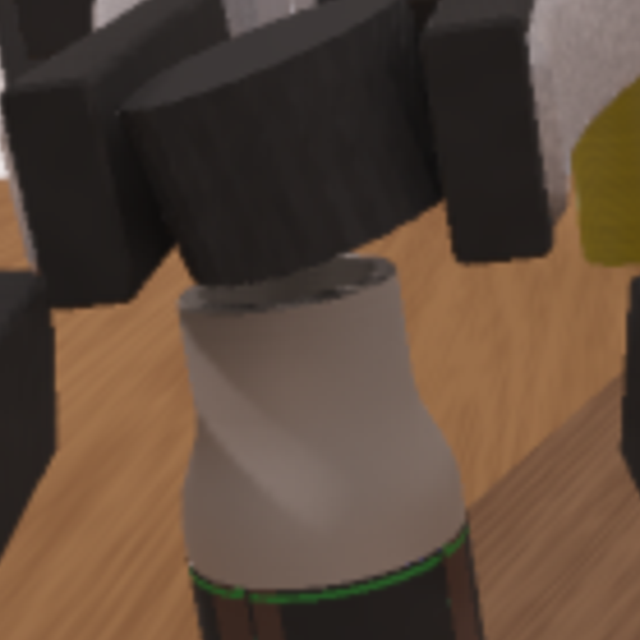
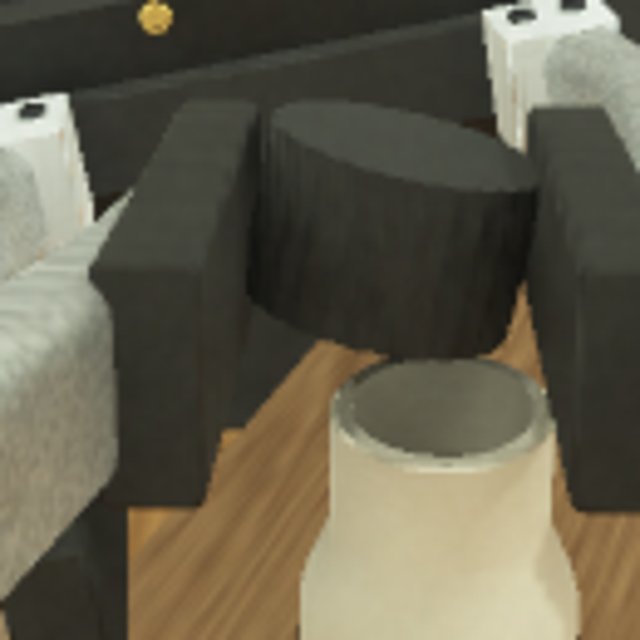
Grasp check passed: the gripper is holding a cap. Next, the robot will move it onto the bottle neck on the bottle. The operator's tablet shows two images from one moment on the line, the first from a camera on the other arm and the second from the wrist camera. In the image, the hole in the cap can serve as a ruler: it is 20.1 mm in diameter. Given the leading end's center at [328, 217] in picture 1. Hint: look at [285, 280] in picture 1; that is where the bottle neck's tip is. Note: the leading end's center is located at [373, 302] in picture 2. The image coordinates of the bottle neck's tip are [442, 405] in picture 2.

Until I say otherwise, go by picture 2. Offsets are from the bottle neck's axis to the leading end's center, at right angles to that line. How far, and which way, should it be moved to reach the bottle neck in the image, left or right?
6 mm right
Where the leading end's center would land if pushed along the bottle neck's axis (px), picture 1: [340, 291]
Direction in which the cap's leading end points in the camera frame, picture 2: [-0.22, 0.95, 0.21]
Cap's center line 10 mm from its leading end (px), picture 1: [281, 104]

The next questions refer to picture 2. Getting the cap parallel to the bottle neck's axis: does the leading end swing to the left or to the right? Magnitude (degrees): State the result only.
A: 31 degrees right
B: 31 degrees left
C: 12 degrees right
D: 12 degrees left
C

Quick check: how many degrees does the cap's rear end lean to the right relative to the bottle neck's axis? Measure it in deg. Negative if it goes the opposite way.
+12
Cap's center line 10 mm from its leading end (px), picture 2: [398, 196]

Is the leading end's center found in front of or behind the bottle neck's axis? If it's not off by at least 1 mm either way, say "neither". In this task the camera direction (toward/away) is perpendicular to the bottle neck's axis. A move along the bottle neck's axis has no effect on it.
Behind

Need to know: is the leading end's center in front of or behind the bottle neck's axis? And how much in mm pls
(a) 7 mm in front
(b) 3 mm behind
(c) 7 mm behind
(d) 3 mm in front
c

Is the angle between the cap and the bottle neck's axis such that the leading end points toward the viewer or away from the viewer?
Toward
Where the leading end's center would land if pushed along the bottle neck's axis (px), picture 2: [373, 364]

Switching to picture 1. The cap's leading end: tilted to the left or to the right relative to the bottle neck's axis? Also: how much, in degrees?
Right, 13 degrees

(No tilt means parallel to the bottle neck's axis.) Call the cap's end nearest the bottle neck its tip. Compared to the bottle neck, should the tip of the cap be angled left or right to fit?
Left.
